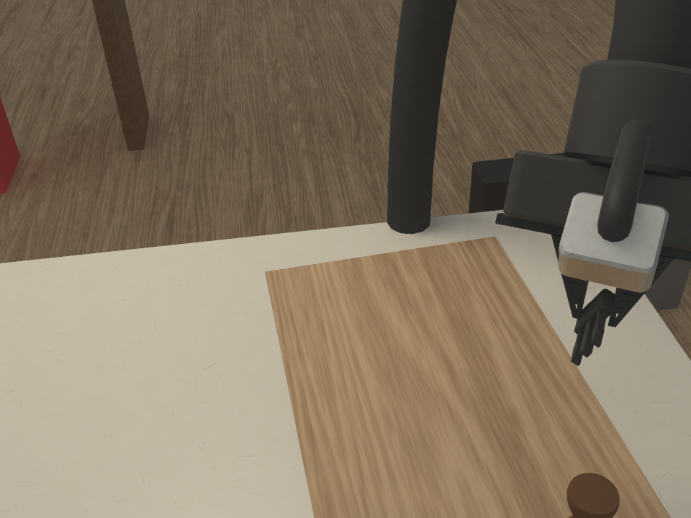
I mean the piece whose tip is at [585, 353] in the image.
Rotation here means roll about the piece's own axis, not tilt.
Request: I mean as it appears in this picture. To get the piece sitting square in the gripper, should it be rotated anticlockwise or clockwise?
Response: Anticlockwise
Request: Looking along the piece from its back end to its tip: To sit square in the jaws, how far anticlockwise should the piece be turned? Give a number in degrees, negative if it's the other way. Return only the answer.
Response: -27
